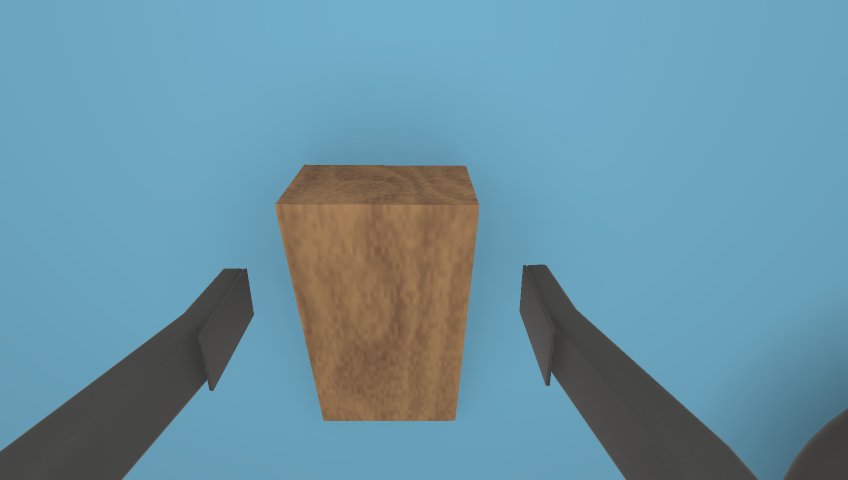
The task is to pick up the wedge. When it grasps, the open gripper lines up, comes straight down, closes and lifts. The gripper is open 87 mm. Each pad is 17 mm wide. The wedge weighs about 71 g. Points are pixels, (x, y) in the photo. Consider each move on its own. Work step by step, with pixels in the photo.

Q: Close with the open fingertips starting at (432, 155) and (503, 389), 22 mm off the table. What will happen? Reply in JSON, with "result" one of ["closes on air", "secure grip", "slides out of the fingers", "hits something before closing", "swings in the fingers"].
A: Way in: clear.
The fingers overlap it by 17 mm from their tips.
They meet a corner or a slope.
That's too steep for friction to hold.
Answer: {"result": "slides out of the fingers"}

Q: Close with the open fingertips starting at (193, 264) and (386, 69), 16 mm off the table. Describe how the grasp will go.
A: Way in: clear.
The fingers overlap it by 23 mm from their tips.
They only catch its edge, so the first finger pushes it aside.
Answer: A finger catches its edge, and pushes it aside.

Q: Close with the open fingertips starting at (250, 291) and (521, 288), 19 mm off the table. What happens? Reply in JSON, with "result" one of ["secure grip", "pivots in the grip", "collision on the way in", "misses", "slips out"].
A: Way in: clear.
The fingers overlap it by 11 mm from their tips.
Width at the pads: 52 mm
Once gripped, the pads press on it head-on.
Weight: about 71 g
Center of mass: (385, 285), 2 mm horizontally from the middle of where it's gripped
The pads can hold that.
Answer: {"result": "secure grip"}

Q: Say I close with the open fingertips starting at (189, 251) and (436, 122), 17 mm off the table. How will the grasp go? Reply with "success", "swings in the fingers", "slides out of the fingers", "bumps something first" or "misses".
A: Way in: clear.
The fingers overlap it by 21 mm from their tips.
They meet a corner or a slope.
That's too steep for friction to hold.
Answer: slides out of the fingers

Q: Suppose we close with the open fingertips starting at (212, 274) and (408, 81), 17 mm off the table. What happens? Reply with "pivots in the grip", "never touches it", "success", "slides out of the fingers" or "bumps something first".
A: Way in: clear.
The fingers overlap it by 22 mm from their tips.
They meet a corner or a slope.
That's too steep for friction to hold.
Answer: slides out of the fingers
